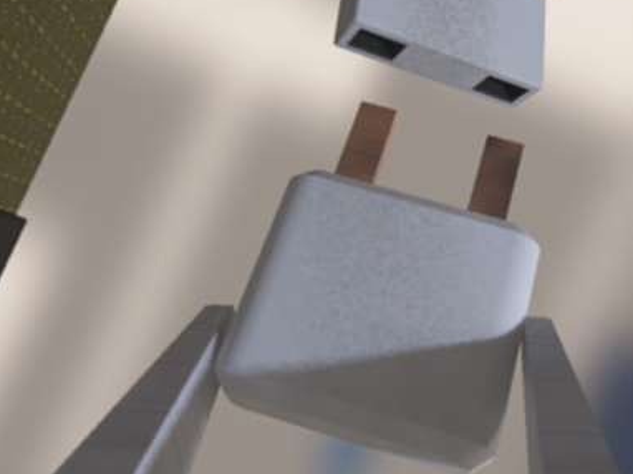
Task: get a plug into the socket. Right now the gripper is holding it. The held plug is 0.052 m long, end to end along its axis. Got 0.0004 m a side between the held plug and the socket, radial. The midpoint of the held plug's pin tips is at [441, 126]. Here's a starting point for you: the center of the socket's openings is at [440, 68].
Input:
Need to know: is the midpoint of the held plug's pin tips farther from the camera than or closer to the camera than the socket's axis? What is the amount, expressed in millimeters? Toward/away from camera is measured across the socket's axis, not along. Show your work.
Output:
Leading end at [441, 126], socket at [440, 68]
Gap along the axis ≈ 2.7 mm
Pushed straight in, it lands at [442, 112]
Its miss has a component of 43.8 px farther from the camera
Scale that way ≈ 3.08 px/mm
Offset = 43.8 / 3.08 = 14.2 mm
So: Farther, 14.2 mm
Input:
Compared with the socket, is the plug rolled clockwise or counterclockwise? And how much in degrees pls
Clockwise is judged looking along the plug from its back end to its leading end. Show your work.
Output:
Across its leading end, its midline runs from [362, 105] to [522, 148]
Matched to the socket, that would run from [369, 87] to [508, 163]
So it's rolled about 25° counterclockwise
So: Counterclockwise, 25 degrees
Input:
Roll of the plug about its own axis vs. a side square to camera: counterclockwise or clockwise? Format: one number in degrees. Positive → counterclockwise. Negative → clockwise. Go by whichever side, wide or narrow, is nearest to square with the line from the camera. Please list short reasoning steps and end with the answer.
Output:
Across its leading end, its midline runs from [362, 105] to [522, 148]
Square to the camera, that would run from [362, 102] to [521, 150]
So it's rolled about 4° counterclockwise
So: 4
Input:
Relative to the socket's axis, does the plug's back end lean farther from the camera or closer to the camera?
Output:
Closer
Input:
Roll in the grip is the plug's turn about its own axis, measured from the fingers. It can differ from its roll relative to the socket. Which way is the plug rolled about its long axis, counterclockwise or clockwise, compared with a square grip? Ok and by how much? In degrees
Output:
Clockwise, 7 degrees
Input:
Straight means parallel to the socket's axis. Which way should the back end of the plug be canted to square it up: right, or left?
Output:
It should be canted right.
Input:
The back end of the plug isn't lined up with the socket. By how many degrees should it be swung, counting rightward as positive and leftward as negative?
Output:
+10°
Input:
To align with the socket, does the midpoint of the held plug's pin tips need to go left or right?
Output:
Left
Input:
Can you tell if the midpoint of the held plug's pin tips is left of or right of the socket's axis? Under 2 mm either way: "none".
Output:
none
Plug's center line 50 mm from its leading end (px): [352, 417]
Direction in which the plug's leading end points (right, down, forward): [0.28, -0.84, 0.47]
